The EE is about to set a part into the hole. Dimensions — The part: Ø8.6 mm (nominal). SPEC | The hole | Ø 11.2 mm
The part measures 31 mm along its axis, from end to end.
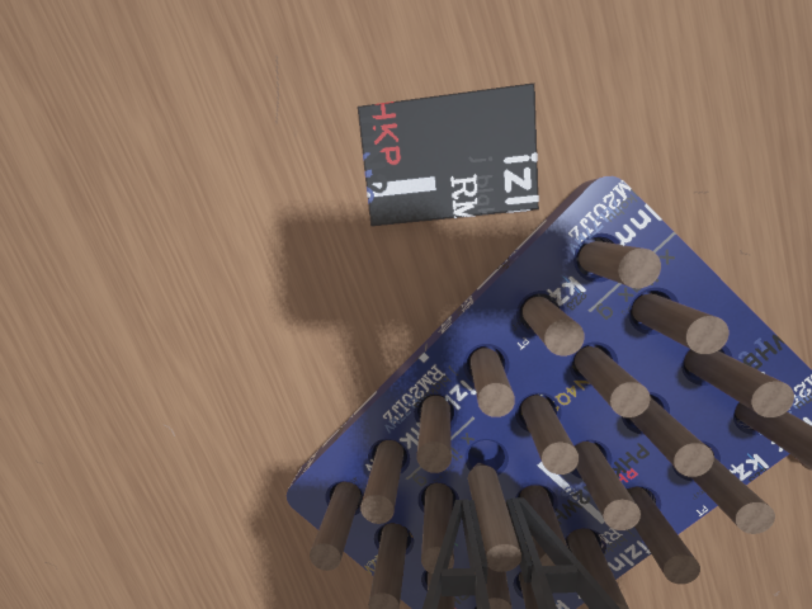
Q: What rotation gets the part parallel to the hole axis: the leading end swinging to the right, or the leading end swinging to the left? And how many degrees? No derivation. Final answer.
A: 4° right
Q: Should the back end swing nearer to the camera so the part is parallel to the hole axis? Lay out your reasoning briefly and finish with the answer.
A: If it were straight, the part would be seen about 33° from end-on
It's seen about 41° from end-on
Its back end leans 41 - 33 = 8° further from the camera, so its leading end points nearer to the camera
So: Yes
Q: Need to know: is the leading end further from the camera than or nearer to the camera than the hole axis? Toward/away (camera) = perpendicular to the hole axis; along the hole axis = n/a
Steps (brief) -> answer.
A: Leading end at [479, 465], hole at [486, 458]
Gap along the axis ≈ 0.2 mm
Pushed straight in, it lands at [479, 464]
Its miss has a component of 5.2 px further from the camera
Scale that way ≈ 2.96 px/mm
Offset = 5.2 / 2.96 = 1.8 mm
So: Further
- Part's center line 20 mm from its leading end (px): [493, 518]
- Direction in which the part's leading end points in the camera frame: [-0.01, -0.32, 0.95]
